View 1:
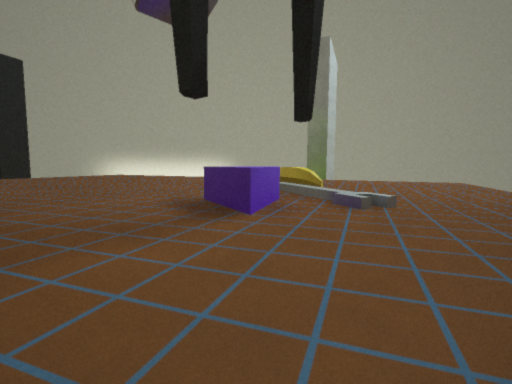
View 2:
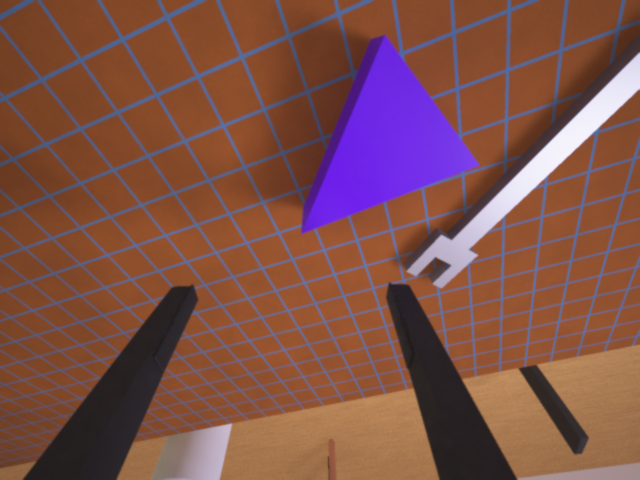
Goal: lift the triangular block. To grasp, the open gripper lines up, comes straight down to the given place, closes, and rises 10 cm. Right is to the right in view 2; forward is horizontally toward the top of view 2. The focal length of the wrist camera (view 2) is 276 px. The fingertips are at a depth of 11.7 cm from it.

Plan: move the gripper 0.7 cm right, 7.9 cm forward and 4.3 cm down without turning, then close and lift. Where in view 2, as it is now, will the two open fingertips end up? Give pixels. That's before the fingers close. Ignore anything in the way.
(203, 69) and (407, 69)

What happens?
A finger hits the triangular block on the way in.
